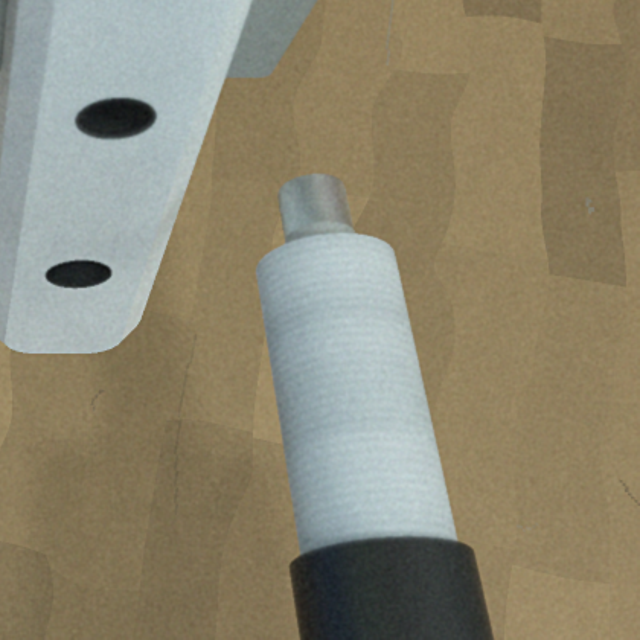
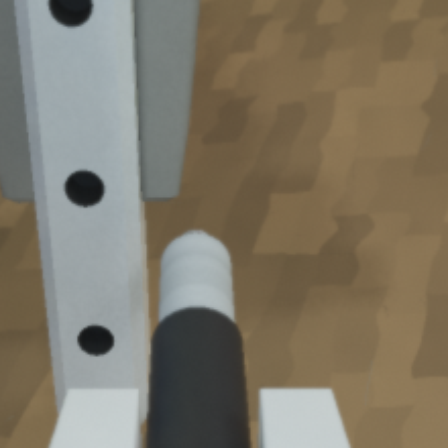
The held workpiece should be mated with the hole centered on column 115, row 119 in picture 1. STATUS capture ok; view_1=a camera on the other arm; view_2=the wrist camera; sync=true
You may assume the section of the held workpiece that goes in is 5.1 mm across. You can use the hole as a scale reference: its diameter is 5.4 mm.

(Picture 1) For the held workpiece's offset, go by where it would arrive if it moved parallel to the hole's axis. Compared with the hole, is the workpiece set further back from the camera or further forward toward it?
Further back

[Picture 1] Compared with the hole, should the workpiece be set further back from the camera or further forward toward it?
Further forward

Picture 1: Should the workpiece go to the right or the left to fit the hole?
It should go to the left.
